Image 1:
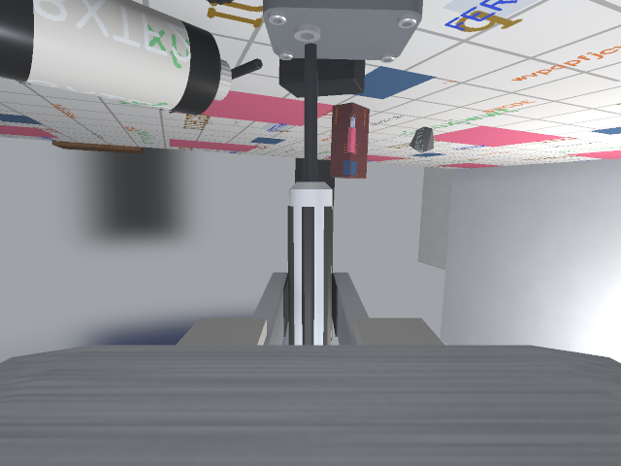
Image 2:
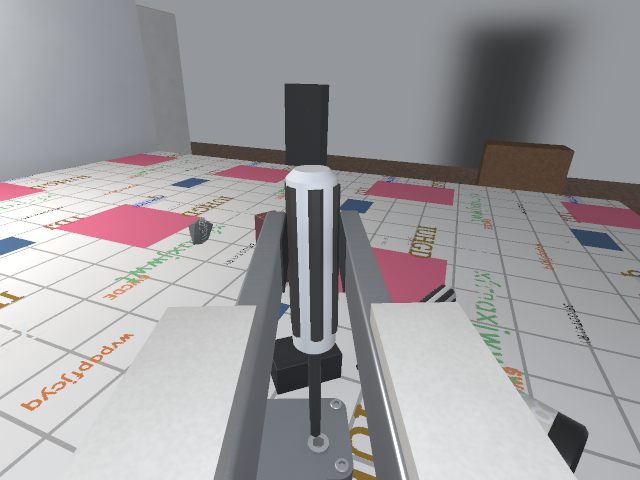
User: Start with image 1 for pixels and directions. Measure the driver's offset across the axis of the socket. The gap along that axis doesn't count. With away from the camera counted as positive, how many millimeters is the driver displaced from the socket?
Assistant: 3.5 mm

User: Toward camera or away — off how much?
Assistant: 3.5 mm away from the camera.

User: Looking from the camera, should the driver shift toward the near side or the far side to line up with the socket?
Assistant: Near side

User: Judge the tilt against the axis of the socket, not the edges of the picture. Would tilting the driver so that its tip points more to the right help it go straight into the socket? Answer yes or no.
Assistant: yes

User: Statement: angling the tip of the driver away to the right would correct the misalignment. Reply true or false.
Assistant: true

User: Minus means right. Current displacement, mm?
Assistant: -1.5 mm
